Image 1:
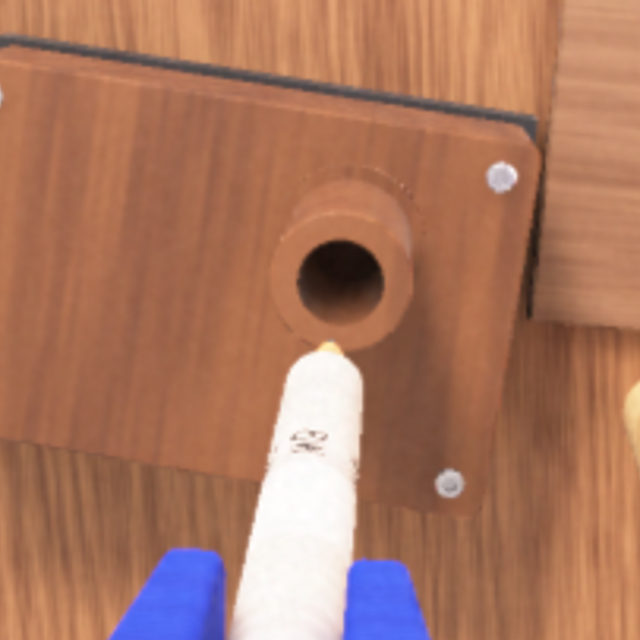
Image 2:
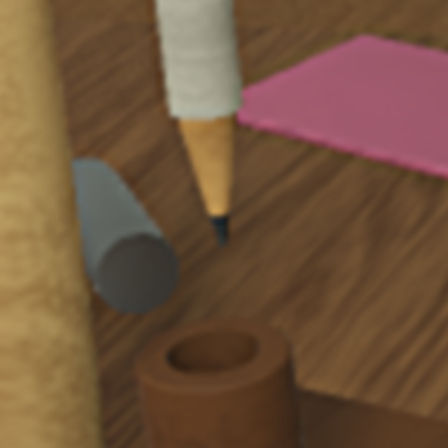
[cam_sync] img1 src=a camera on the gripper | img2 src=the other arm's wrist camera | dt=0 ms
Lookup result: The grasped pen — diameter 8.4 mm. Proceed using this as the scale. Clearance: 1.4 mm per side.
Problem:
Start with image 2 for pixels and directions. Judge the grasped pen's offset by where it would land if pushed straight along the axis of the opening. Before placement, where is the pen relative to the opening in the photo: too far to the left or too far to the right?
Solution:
It's too far to the right.
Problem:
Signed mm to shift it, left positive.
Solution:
3 mm
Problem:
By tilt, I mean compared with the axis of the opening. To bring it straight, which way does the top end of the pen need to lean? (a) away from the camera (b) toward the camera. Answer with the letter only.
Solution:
b
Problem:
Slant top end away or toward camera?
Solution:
toward
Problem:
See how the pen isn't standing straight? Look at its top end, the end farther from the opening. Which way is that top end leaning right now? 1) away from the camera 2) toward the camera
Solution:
1
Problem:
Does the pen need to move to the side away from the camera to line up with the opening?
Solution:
No
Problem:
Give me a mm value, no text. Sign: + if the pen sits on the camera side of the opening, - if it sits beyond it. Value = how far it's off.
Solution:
-3
